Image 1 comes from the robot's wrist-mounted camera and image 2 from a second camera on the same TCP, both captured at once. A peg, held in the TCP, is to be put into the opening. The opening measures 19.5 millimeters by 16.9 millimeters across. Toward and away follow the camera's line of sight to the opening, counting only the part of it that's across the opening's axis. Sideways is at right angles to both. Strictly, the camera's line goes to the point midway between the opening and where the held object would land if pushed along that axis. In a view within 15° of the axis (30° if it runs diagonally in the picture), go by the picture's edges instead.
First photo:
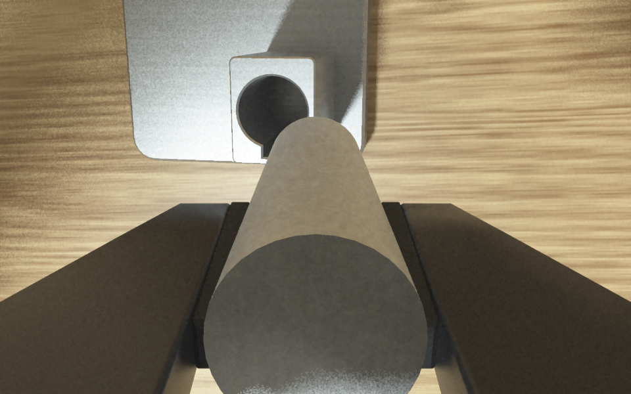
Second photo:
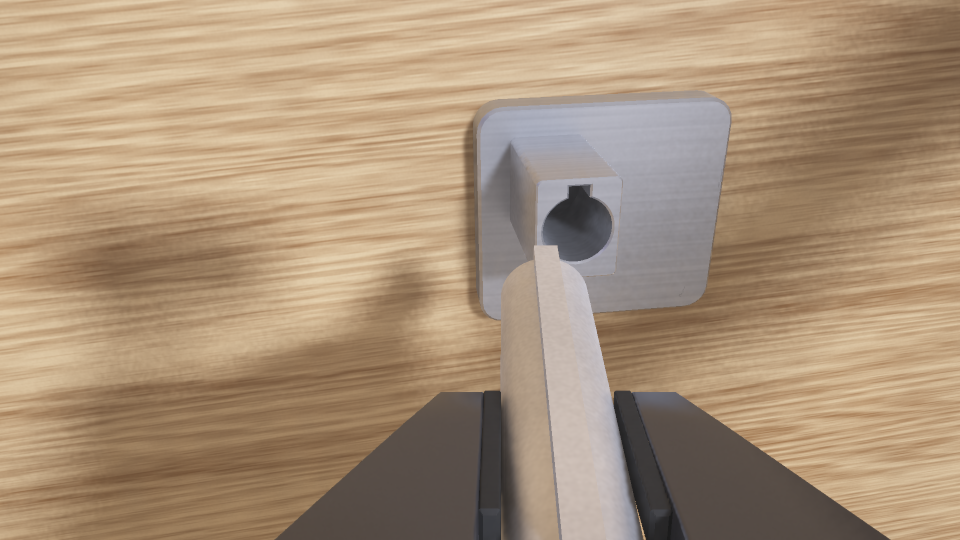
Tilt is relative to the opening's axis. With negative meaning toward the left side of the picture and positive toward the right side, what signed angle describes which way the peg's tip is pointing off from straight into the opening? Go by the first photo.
-9°
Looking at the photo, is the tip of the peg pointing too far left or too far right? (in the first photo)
It's pointing too far left.
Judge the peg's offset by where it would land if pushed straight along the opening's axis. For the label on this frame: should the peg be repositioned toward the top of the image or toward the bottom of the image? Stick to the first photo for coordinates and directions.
Top
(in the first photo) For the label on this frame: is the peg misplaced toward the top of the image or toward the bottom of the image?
Bottom
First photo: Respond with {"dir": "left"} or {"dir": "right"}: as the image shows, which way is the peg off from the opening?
{"dir": "right"}
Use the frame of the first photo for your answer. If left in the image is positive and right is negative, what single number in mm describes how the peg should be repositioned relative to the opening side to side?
+16 mm
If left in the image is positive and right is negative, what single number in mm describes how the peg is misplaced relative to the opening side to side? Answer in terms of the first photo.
-16 mm
